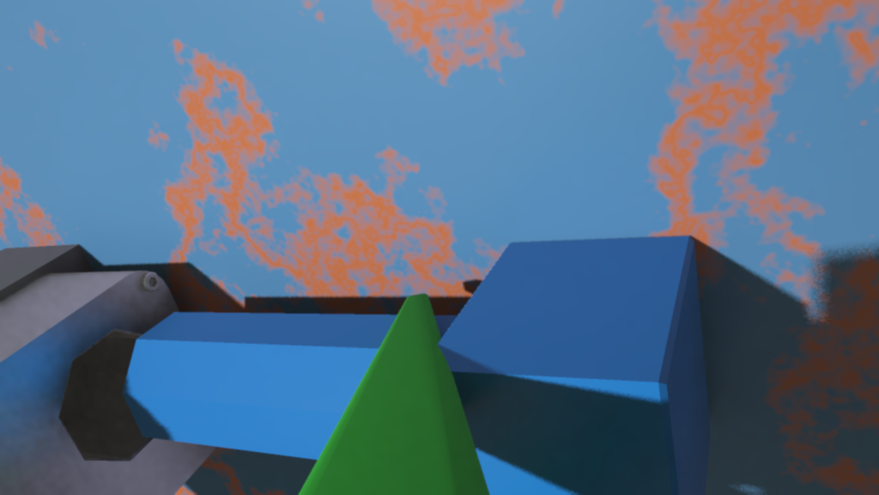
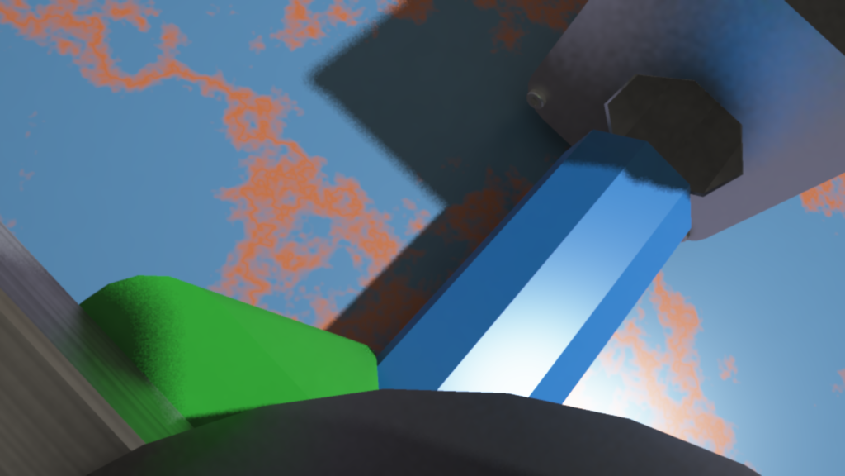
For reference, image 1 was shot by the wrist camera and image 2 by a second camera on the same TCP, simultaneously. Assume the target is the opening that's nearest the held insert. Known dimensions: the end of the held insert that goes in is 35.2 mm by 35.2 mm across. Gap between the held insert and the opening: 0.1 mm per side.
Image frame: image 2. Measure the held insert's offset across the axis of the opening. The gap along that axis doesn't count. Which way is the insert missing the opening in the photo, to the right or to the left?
It's missing it to the left.
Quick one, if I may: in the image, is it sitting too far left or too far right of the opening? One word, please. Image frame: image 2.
left
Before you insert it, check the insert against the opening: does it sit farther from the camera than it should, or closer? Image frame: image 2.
Farther
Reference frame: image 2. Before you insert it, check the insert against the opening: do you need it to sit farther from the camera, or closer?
Closer
